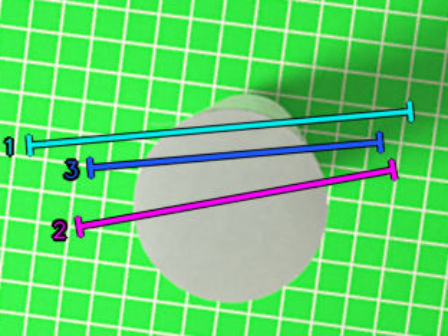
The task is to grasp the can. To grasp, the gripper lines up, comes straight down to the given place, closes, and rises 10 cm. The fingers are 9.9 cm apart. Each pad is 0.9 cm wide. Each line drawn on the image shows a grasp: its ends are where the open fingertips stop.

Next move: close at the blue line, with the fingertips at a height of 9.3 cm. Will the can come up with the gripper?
Yes.
